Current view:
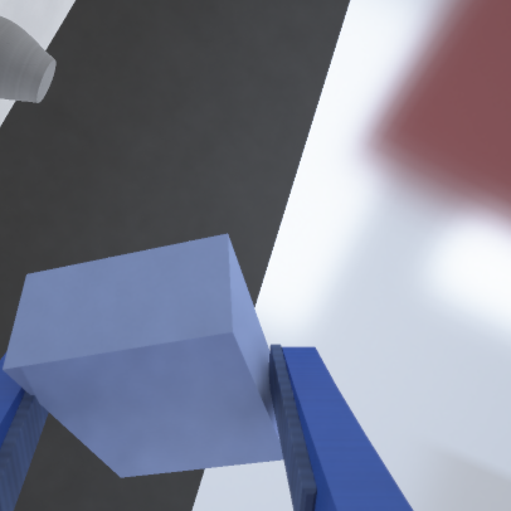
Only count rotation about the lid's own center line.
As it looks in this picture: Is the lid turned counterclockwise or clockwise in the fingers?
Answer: counterclockwise
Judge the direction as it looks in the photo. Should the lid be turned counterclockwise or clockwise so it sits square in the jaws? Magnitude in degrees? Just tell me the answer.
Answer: clockwise, 16°
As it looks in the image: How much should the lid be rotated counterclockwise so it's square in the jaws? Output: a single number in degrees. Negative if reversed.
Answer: -16
